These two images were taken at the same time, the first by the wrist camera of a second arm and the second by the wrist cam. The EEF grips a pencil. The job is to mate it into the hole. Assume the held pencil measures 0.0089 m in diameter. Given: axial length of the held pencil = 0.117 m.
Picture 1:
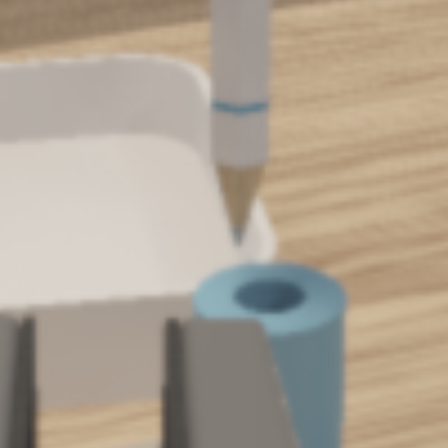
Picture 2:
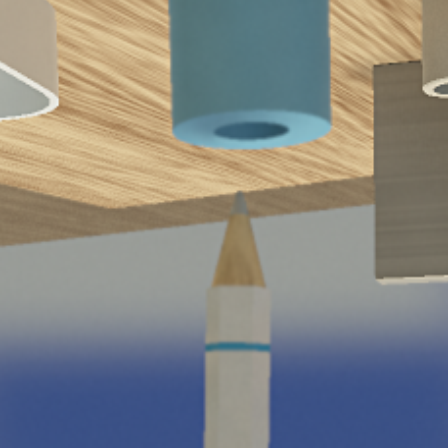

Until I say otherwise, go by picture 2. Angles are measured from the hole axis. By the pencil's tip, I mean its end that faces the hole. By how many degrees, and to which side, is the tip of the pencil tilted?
2° to the right

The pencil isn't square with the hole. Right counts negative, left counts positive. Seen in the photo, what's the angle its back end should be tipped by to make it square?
-2°

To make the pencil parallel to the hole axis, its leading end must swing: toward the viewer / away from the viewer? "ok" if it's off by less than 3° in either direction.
ok

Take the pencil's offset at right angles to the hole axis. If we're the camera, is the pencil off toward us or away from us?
away from us

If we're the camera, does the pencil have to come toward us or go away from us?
toward us
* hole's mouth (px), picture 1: [269, 296]
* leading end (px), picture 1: [238, 244]
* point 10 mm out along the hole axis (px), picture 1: [269, 230]
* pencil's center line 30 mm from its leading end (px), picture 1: [241, 34]
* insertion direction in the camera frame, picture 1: [0.05, 0.90, 0.43]
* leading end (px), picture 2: [239, 191]
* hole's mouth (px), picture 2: [251, 131]
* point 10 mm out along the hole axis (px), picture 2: [253, 209]
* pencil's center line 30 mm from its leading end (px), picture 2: [236, 413]
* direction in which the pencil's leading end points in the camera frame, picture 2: [0.01, -1.00, -0.08]
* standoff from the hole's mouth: 6.9 mm
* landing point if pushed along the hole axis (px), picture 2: [238, 139]
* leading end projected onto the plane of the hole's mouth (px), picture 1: [238, 288]

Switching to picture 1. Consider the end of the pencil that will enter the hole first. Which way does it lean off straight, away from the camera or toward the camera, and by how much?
Toward the camera, 2°
